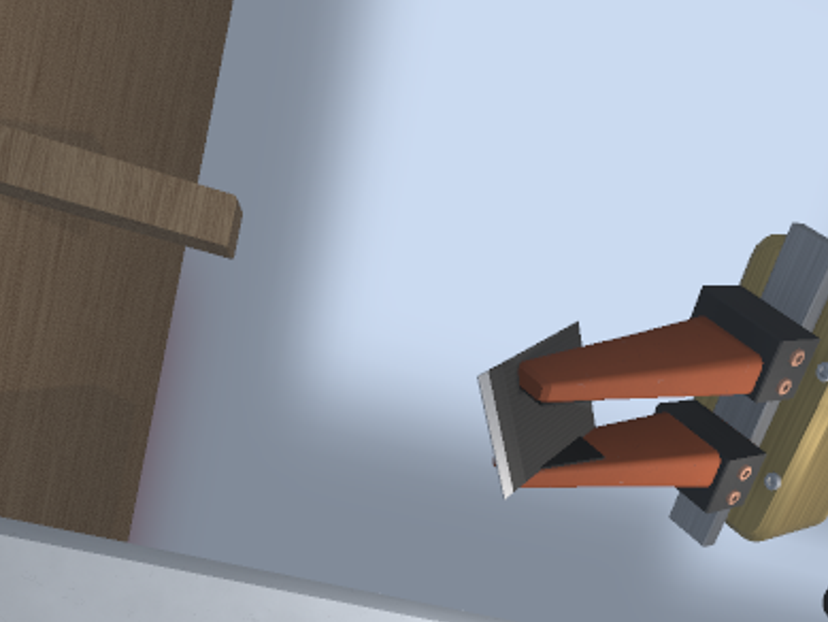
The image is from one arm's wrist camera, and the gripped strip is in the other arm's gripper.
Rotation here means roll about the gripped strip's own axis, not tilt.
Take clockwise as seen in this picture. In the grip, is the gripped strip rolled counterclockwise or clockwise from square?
counterclockwise
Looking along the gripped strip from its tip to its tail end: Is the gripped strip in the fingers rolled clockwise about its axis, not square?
no
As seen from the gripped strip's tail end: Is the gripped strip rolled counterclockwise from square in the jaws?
no
